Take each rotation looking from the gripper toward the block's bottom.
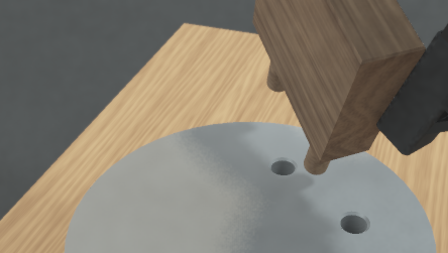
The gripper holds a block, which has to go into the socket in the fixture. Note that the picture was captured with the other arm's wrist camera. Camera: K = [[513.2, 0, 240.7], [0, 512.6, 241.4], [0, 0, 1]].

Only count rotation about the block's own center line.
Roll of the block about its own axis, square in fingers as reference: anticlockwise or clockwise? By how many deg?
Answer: 16 degrees clockwise
